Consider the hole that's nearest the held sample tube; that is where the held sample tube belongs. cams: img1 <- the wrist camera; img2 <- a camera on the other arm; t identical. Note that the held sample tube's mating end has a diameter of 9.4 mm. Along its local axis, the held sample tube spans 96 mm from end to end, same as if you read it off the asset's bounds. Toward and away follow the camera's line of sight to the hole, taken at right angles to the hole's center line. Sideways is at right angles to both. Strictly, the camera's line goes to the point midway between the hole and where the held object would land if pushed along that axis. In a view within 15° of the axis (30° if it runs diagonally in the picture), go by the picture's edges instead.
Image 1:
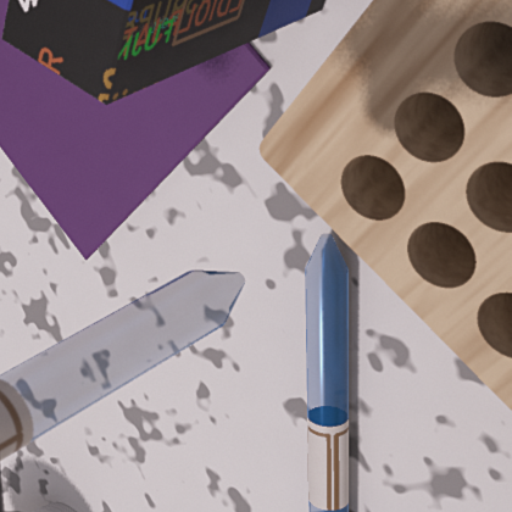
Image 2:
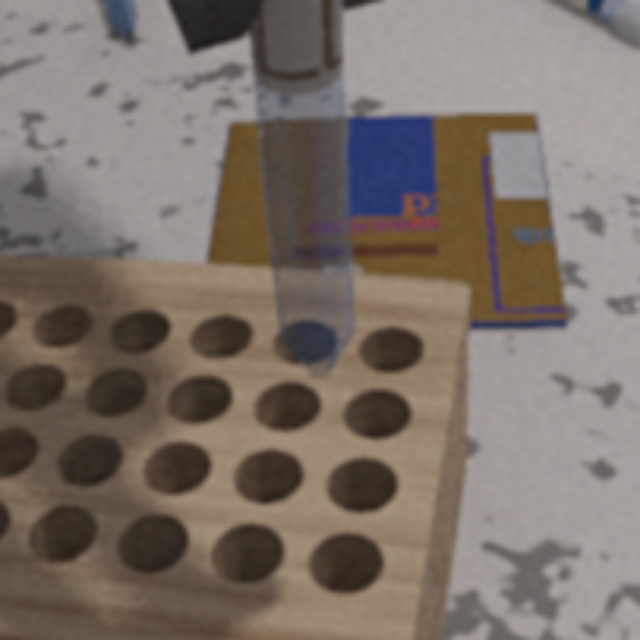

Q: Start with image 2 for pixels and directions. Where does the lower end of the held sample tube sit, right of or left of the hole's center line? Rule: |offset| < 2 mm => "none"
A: none
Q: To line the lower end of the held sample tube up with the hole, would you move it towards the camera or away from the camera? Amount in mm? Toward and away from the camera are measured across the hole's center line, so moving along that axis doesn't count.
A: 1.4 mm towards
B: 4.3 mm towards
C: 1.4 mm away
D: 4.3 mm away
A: A
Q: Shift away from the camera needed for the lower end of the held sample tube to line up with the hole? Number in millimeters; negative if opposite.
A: -1.4
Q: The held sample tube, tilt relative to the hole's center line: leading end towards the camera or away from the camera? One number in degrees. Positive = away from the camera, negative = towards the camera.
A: 2
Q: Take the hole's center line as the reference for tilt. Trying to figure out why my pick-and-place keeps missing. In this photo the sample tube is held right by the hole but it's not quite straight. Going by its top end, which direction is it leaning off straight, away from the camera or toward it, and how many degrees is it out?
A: Toward the camera, 2°
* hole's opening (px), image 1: (372, 187)
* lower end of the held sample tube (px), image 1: (238, 279)
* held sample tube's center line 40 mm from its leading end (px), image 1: (49, 388)
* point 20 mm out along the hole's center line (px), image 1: (307, 228)
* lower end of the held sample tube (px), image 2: (320, 372)
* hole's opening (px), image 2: (346, 563)
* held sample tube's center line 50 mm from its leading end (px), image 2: (297, 49)
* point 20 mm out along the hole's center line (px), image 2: (336, 481)
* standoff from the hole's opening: 41.1 mm
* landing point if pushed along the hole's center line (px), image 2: (341, 556)
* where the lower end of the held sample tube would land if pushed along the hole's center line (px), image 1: (380, 189)
